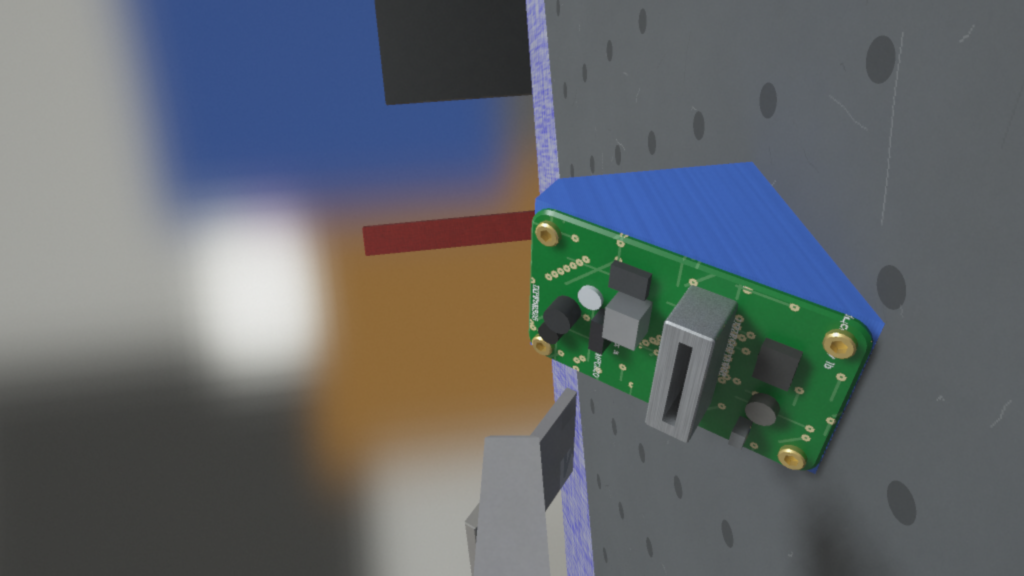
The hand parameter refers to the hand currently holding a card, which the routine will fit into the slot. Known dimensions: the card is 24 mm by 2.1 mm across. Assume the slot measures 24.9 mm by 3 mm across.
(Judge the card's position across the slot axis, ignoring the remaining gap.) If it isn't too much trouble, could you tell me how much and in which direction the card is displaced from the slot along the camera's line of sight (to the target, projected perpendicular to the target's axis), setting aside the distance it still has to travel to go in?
2.7 mm toward the camera
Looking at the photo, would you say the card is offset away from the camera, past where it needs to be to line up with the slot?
No
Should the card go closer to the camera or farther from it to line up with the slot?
Farther
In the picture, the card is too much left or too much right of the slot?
Too much left
